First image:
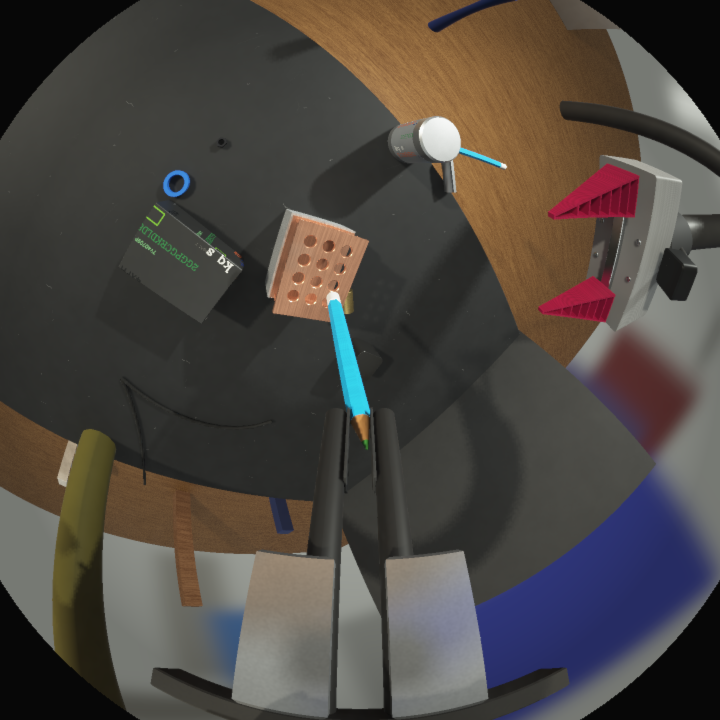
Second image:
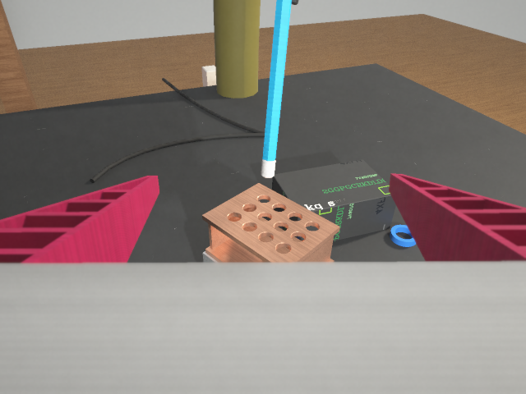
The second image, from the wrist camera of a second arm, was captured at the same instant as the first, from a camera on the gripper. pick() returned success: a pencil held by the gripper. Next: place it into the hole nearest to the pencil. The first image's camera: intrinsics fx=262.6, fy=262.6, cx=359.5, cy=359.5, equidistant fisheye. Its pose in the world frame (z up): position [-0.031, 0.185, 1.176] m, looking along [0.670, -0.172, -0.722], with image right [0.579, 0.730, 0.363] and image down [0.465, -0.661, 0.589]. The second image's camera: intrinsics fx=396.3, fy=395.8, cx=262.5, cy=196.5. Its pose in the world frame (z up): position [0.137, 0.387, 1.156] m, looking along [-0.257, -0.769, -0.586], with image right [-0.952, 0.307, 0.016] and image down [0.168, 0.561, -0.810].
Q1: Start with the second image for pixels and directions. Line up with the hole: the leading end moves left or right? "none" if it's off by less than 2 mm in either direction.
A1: none

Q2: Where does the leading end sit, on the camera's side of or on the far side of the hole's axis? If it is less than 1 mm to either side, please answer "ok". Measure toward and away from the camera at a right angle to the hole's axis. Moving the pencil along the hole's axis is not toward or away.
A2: Camera's side

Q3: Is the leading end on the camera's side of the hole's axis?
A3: Yes

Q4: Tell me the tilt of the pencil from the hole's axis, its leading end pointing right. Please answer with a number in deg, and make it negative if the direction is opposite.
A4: -4

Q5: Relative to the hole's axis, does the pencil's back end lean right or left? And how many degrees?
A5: 4° right

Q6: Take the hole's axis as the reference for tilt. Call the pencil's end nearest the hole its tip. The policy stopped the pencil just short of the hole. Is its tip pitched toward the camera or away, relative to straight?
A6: Its tip is pitched toward the camera.

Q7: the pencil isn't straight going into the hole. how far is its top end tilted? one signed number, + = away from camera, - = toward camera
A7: +10°

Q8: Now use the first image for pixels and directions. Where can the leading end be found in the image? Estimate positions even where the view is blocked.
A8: (332, 297)

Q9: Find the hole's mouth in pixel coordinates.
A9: (316, 282)

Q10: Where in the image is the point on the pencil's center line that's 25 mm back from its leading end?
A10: (336, 313)

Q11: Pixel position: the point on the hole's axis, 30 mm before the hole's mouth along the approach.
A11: (325, 295)

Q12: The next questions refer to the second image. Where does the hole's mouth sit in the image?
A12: (264, 216)

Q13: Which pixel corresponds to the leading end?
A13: (267, 176)

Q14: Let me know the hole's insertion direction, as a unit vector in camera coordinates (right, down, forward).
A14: [-0.02, 0.81, 0.59]

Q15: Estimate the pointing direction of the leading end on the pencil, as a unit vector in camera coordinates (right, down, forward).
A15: [-0.08, 0.90, 0.43]

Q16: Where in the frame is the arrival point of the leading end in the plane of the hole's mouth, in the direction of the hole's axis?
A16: (266, 219)

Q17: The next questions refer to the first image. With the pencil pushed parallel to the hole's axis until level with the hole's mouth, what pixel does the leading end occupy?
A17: (320, 279)
